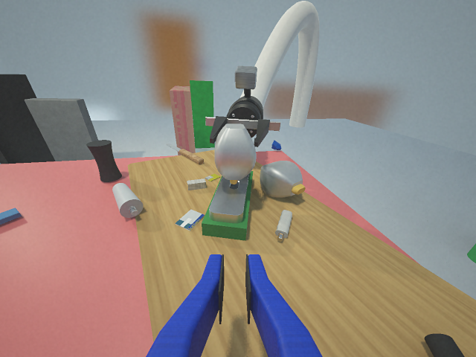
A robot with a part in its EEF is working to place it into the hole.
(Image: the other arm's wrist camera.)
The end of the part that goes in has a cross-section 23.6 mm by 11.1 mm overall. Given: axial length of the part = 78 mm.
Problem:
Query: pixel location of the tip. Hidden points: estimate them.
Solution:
(233, 180)

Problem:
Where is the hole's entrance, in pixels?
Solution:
(234, 184)

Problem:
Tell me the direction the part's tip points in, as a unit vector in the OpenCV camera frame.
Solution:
[-0.04, 0.87, 0.49]

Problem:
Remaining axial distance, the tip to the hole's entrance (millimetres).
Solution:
6.4 mm

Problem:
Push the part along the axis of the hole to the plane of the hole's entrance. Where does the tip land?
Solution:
(233, 184)

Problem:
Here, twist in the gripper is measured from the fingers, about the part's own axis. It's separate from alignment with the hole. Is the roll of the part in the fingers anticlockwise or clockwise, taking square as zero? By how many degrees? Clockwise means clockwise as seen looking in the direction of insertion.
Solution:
Unclear from this view: somewhere between 7 degrees clockwise and 21 degrees anticlockwise. I'd look again from closer, or from another side.

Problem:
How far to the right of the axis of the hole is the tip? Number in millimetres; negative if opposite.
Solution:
-1.9

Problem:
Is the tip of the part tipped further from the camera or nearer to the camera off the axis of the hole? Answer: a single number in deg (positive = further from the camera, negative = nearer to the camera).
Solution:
0

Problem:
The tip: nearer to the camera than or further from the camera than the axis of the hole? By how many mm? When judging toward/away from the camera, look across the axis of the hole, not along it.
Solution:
Unclear from this view: probably between 4.0 mm nearer and 8.0 mm further. I'd look again from closer, or from another side.

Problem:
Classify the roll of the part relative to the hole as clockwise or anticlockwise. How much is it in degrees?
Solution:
Can't tell exactly from this view: somewhere between 9 degrees clockwise and 19 degrees anticlockwise. I'd look again from closer, or from another side.
